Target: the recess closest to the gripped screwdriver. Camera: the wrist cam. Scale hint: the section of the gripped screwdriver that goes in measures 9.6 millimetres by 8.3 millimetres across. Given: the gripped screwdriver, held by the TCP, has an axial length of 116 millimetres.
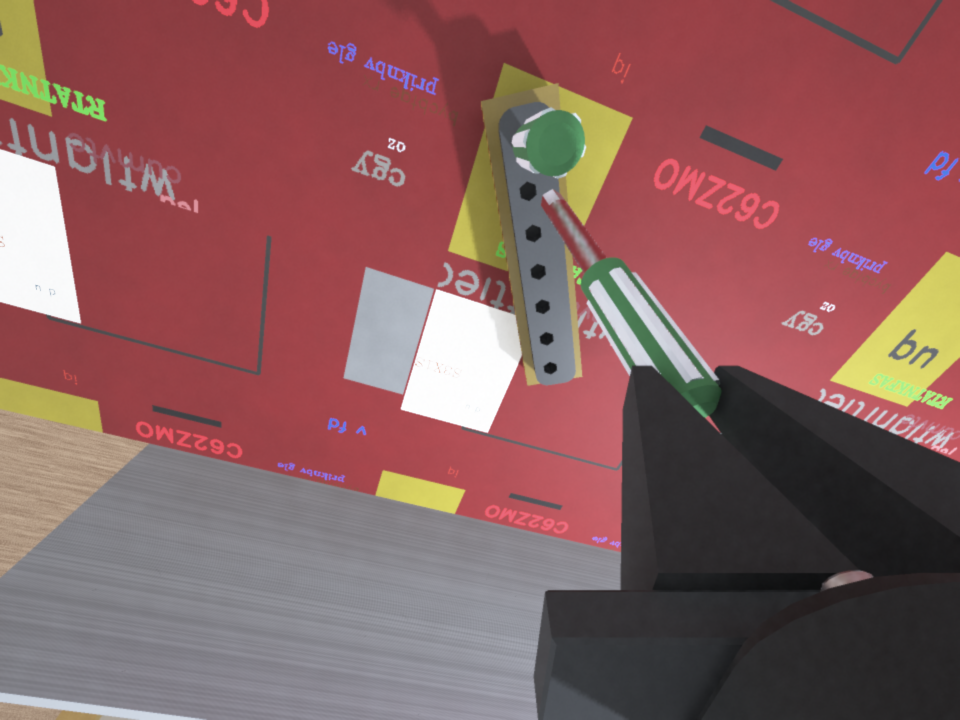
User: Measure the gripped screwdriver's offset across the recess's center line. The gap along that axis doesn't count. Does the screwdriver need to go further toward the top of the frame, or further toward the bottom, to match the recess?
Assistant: Further toward the bottom

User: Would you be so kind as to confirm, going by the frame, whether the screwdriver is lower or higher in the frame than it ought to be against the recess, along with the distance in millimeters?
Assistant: Higher, 0.9 mm

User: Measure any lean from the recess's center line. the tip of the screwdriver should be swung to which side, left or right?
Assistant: right

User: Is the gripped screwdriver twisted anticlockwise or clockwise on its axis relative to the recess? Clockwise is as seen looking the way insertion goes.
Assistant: Clockwise

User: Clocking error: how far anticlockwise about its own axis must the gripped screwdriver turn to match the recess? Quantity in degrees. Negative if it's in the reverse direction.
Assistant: 11

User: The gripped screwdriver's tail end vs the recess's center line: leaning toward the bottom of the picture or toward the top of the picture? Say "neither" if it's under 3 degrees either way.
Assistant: Down

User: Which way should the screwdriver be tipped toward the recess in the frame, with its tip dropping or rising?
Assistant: dropping
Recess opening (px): (528, 191)
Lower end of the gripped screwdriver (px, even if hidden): (550, 199)
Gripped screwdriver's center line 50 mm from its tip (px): (594, 264)
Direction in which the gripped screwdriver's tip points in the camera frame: [-0.21, -0.74, 0.64]

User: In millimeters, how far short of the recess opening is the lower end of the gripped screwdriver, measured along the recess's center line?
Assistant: Can't tell exactly from nearly end-on: probably 36 to 61 mm. A look from the side would settle it.
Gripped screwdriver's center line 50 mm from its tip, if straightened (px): (573, 217)
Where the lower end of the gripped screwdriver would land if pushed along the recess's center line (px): (537, 189)
